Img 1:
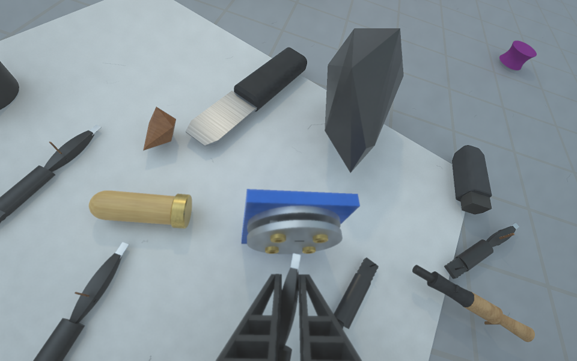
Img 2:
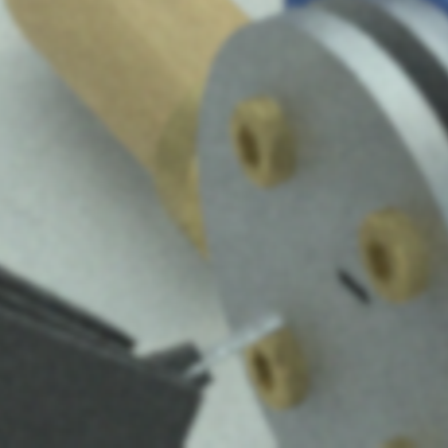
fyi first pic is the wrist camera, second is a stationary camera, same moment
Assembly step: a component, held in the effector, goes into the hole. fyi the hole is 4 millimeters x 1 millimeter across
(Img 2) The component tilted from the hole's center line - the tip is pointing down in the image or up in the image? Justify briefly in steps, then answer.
Tip at [278, 317]
10 mm back along its center line: [144, 393]
If it were straight, that would be at [145, 368]
The difference has a component of 23.0 px down in the image
At about 15.42 px/mm, that's 23.0 / 15.42 = 1.5 mm
Its back end leans asin(1.5 / 10) = 9° that way, so its tip points up in the image
Answer: Up
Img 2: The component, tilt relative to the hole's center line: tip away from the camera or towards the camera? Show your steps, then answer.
If it were straight, the component would be seen about 67° from end-on
It's seen about 87° from end-on
Its back end leans 87 - 67 = 20° away from the camera, so its tip points towards the camera
Answer: Towards
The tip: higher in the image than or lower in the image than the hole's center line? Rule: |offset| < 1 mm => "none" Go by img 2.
none
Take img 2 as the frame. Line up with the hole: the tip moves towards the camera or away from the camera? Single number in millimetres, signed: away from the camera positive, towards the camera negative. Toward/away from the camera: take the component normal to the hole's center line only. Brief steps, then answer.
Img 2: tip at [278, 317], hole at [353, 286]
Img 1: tip at [296, 254], hole at [299, 241]
Let g be the gap along the axis, d the offset away from img 2's camera, and s the offset downward in img 2
s ≈ 0.2 mm
In img 2 it looks 5.3 mm out along the axis: 0.91 g + 0.4 d = 5.3
In img 1 it looks -1.4 mm across the axis (right is positive): -0.92 d + 0.39 s = -1.4
Solving: g = 5.1 mm, d = 1.6 mm
Answer: -1.6
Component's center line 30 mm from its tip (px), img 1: [282, 332]
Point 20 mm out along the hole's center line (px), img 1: [302, 292]
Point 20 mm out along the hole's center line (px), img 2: [85, 388]
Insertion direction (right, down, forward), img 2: [0.82, -0.23, 0.52]
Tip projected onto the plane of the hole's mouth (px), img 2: [345, 292]
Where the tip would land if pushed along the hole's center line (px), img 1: [296, 241]
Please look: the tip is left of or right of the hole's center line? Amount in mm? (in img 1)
Left, 1.3 mm
